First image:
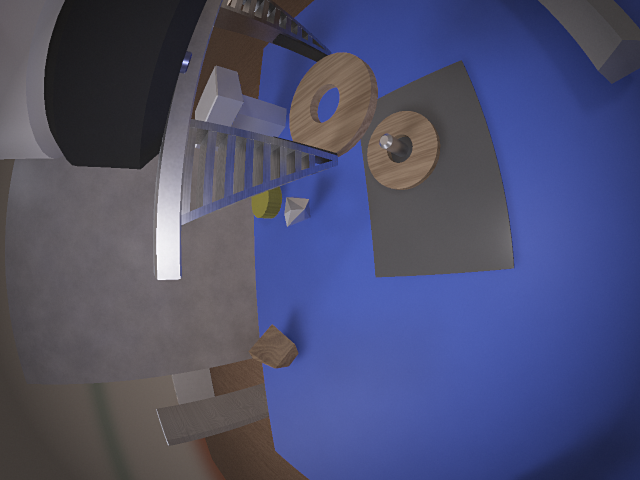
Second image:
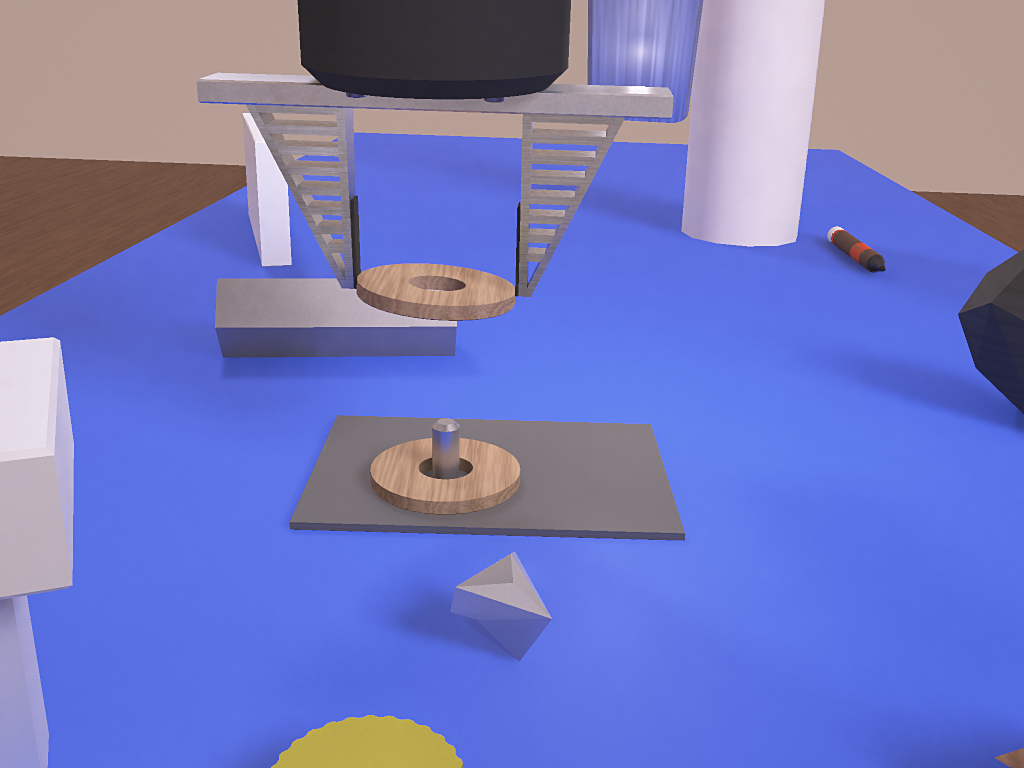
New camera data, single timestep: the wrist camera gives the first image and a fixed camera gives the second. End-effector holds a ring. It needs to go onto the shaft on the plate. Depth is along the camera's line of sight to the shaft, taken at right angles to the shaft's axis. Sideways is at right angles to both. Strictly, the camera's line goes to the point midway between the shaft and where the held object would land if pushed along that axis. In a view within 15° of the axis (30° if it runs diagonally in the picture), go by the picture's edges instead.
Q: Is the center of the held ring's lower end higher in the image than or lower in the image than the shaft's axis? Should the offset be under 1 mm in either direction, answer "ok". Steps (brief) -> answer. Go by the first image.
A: Leading end at [331, 106], shaft at [384, 140]
Gap along the axis ≈ 37.1 mm
Pushed straight on, it lands at [385, 133]
Its miss has a component of 6.4 px toward the top of the picture
Scale that way ≈ 1.97 px/mm
Offset = 6.4 / 1.97 = 3.2 mm
So: Higher
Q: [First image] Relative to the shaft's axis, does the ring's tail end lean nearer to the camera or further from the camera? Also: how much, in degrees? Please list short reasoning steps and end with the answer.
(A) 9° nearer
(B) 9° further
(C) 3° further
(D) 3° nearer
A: Leading end at [331, 106]
10 mm back along its center line: [312, 98]
If it were straight, that would be at [312, 97]
The difference has a component of 0.8 px nearer to the camera
At about 1.46 px/mm, that's 0.8 / 1.46 = 0.5 mm
Its tail end leans asin(0.5 / 10) = 3° that way, so its leading end points further from the camera
So: D
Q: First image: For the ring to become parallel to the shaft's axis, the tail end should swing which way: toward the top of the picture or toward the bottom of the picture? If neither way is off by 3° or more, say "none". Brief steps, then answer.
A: Leading end at [331, 106]
10 mm back along its center line: [312, 98]
If it were straight, that would be at [312, 97]
The difference has a component of 1.1 px toward the bottom of the picture
At about 2.63 px/mm, that's 1.1 / 2.63 = 0.4 mm
Its tail end leans asin(0.4 / 10) = 2° that way, so its leading end points toward the top of the picture
So: none
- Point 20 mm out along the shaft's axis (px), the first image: [357, 127]
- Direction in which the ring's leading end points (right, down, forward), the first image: [0.72, -0.05, 0.69]
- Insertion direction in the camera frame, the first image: [0.74, 0.01, 0.68]
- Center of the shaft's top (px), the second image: [445, 421]
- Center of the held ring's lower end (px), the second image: [436, 297]
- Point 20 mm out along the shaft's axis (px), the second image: [446, 356]
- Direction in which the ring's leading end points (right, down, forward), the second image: [-0.09, 0.94, 0.34]
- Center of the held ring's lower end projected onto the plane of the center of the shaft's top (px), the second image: [435, 419]
